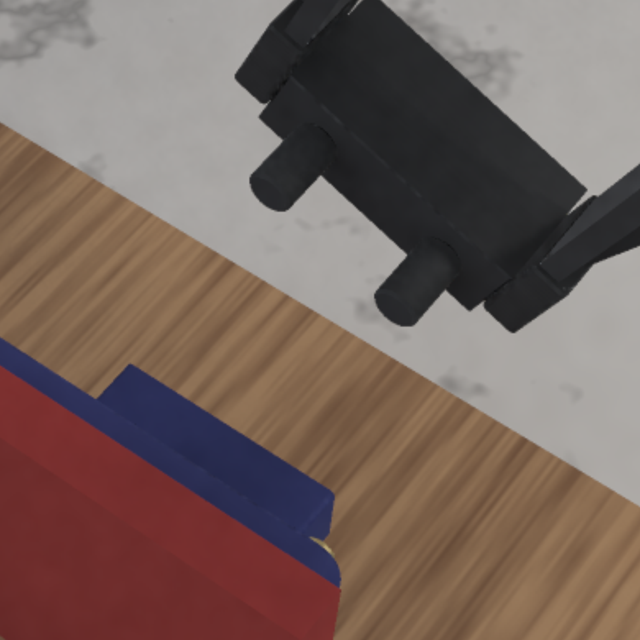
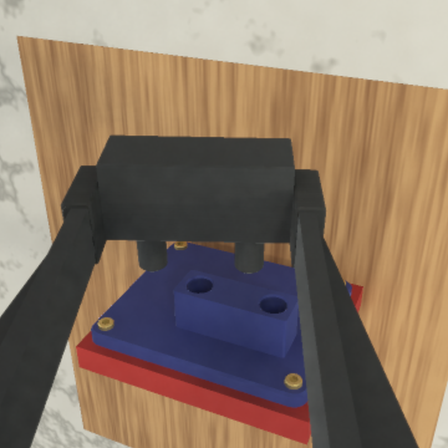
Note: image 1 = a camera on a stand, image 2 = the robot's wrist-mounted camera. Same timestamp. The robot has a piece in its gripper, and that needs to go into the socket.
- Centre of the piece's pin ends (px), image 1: [330, 252]
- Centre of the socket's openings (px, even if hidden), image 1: [228, 448]
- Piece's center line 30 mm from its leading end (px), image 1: [434, 138]
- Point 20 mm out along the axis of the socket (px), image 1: [295, 370]
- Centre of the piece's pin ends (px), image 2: [201, 264]
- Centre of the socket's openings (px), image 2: [235, 293]
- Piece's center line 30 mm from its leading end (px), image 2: [198, 176]
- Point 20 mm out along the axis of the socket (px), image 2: [236, 245]
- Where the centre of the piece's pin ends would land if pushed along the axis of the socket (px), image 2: [203, 337]
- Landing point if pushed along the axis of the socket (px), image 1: [230, 363]
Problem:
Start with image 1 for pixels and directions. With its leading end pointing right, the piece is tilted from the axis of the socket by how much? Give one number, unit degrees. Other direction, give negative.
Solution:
-1
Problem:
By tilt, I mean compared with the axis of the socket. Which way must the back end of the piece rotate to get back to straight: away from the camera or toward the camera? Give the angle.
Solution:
Away from the camera, 4°
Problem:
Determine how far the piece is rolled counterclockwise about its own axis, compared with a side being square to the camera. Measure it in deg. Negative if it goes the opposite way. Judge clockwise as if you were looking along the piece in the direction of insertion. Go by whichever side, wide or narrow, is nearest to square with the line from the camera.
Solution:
1
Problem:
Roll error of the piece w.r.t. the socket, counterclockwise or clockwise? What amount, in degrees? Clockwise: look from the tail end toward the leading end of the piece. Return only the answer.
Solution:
Counterclockwise, 22°
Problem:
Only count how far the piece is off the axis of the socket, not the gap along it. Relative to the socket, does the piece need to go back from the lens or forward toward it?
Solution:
Back from the lens, 23.7 mm.
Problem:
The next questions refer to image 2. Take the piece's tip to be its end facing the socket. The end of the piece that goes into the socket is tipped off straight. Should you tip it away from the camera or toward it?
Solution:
toward
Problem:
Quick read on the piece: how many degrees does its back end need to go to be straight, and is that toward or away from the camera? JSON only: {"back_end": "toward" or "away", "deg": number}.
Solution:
{"back_end": "away", "deg": 4}
